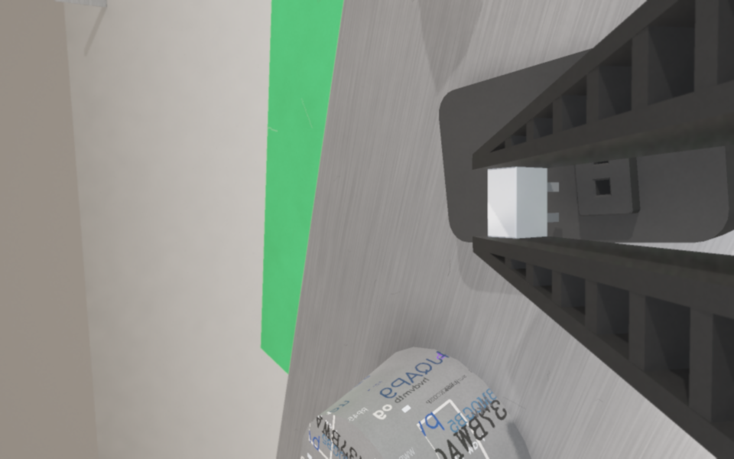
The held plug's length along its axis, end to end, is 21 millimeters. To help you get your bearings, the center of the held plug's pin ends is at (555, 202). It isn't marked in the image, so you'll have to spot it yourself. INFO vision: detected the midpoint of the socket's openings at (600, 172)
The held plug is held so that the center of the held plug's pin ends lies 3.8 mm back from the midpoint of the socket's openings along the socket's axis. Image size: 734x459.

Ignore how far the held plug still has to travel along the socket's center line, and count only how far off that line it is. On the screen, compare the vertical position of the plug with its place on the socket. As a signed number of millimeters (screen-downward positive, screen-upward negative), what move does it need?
-6.2 mm
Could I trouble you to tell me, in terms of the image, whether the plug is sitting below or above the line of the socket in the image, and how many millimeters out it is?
Below, 6.2 mm
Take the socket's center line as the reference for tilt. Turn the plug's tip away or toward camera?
away
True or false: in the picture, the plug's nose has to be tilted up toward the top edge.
True
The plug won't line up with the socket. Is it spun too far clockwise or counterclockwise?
It's spun 2° too far clockwise.
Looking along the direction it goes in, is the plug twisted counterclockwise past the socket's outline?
No.
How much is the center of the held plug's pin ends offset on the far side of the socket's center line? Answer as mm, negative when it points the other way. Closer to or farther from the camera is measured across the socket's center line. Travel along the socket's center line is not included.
11.5
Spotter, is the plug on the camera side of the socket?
No
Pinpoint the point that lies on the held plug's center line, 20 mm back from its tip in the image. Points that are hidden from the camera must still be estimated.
(504, 202)
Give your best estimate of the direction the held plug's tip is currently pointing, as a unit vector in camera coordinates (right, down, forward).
[0.82, -0.04, 0.57]
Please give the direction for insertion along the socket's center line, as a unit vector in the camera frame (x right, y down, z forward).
[0.78, -0.12, 0.61]
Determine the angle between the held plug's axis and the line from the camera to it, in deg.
36 degrees
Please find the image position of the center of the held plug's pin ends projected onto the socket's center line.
(592, 172)
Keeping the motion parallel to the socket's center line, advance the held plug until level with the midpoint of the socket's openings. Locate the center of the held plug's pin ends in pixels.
(562, 201)
